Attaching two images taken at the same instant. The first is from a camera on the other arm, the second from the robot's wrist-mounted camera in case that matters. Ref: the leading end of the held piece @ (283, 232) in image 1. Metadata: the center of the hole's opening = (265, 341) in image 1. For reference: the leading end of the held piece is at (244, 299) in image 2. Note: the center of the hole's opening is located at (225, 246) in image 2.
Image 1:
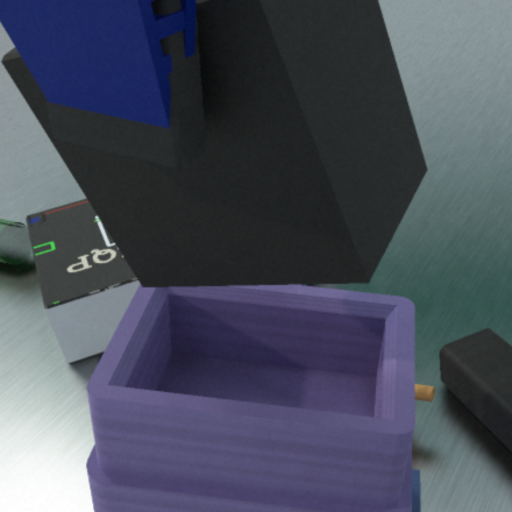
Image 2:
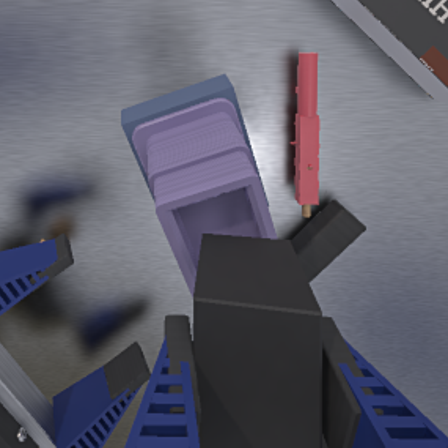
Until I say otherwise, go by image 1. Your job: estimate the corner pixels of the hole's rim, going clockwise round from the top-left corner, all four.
(167, 285), (386, 310), (382, 409), (123, 378)

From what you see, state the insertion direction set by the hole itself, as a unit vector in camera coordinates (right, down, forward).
[-0.06, 0.79, 0.61]

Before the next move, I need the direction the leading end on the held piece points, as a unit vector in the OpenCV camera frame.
[0.35, 0.71, 0.61]

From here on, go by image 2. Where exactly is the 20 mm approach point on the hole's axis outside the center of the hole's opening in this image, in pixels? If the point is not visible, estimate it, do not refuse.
(238, 292)

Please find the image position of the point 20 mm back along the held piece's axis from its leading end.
(249, 340)

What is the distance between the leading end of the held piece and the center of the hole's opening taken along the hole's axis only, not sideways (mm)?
21.4 mm

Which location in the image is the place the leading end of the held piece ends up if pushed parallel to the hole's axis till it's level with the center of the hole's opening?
(229, 249)

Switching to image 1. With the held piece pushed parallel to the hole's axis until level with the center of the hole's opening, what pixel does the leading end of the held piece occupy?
(277, 339)

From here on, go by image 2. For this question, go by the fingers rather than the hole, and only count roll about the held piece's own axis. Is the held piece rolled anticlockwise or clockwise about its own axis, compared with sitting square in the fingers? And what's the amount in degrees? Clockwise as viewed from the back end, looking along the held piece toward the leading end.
Anticlockwise, 1°

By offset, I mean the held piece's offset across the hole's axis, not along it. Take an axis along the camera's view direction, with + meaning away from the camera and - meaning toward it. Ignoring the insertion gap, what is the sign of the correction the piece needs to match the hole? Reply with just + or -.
-

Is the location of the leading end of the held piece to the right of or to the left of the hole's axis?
Right

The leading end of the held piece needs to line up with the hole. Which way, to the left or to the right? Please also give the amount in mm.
Left, 1.0 mm

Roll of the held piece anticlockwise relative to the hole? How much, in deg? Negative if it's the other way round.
-18

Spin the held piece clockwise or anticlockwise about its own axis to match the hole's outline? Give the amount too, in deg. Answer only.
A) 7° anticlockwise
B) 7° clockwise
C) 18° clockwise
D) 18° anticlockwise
D

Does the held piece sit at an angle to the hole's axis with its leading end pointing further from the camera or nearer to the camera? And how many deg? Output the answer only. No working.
Further, 23°

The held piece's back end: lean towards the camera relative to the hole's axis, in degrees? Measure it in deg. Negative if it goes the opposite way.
23

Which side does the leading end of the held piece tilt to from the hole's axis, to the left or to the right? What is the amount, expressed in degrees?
Right, 6°
